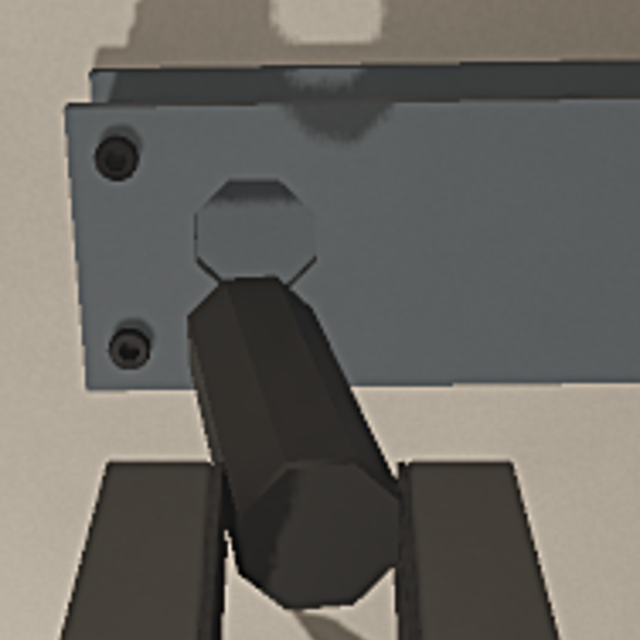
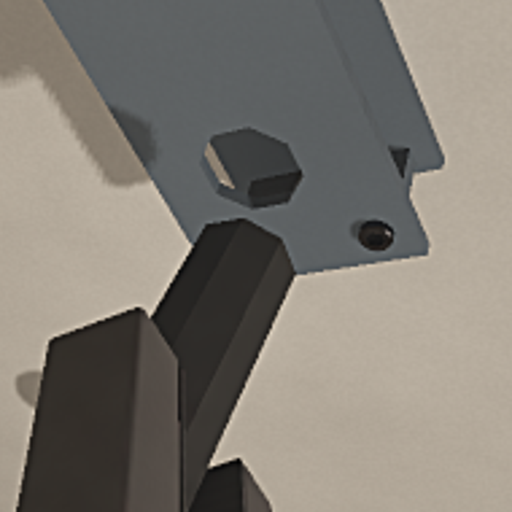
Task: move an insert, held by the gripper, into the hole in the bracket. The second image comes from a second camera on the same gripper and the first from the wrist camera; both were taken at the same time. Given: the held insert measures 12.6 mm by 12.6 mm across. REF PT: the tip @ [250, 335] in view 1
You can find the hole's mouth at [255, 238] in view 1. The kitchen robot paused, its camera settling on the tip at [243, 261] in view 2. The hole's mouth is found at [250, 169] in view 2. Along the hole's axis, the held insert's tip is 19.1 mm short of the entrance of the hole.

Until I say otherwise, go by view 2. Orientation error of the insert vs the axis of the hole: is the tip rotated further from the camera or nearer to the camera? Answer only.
further

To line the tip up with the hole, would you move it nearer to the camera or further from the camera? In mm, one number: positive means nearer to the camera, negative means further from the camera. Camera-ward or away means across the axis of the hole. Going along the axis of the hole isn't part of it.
-2.5

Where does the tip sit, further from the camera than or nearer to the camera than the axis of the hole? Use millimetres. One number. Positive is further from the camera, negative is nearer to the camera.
-2.5

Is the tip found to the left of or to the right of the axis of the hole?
right

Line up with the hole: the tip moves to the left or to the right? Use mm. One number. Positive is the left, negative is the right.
+3.0

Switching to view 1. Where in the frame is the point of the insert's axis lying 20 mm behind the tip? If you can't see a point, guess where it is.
[280, 419]

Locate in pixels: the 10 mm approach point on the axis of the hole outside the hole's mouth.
[251, 268]

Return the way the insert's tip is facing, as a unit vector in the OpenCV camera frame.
[-0.17, -0.36, 0.92]

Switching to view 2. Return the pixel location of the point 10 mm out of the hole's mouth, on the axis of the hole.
[233, 218]

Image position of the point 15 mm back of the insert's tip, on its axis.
[205, 335]

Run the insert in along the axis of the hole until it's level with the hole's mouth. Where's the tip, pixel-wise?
[276, 163]

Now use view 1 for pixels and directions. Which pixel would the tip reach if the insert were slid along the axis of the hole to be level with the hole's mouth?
[256, 271]

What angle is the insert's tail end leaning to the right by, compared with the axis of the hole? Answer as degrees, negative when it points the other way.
+10
